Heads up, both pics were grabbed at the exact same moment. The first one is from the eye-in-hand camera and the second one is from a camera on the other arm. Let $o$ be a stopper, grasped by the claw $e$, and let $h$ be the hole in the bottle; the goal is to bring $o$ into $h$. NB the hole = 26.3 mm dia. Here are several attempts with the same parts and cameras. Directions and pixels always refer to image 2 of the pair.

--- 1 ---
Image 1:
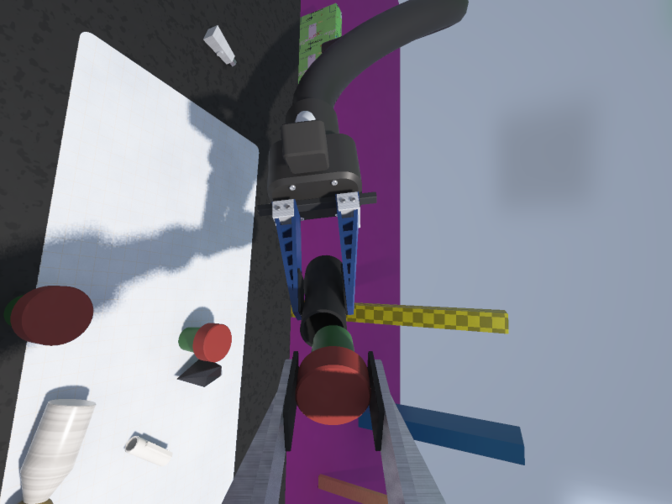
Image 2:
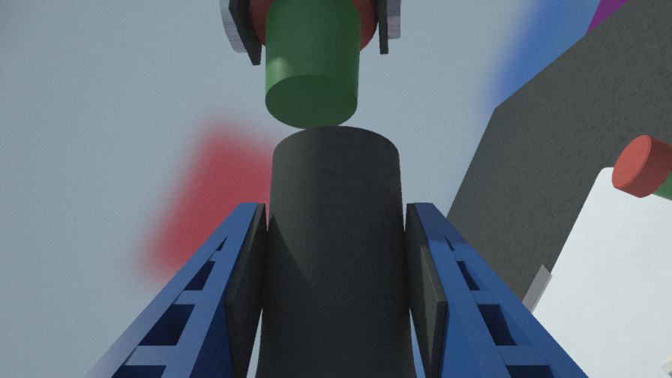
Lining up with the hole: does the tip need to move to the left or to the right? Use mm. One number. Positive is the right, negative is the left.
+6.2
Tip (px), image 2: (311, 104)
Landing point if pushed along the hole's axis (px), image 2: (310, 157)
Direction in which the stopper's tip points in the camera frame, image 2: [0.00, 0.90, -0.43]

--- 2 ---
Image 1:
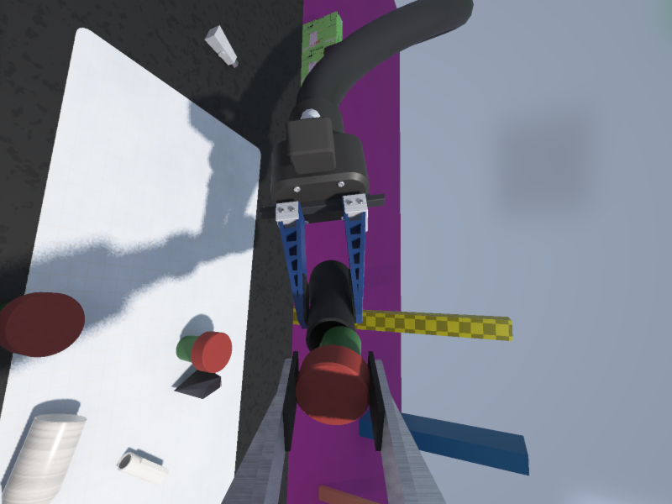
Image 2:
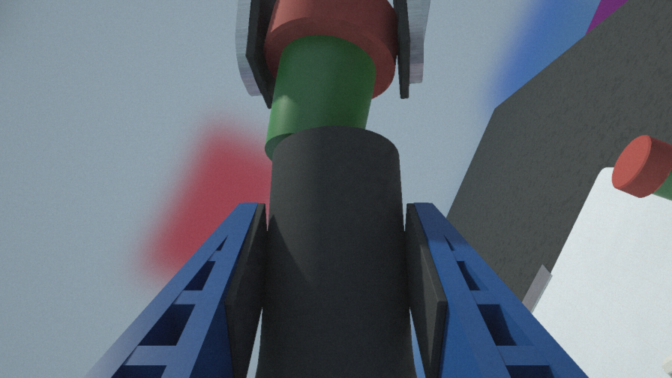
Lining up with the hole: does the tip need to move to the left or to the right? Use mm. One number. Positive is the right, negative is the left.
+6.0
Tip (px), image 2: (311, 157)
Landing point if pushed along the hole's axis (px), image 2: (311, 164)
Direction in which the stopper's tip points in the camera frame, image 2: [-0.14, 0.91, -0.40]
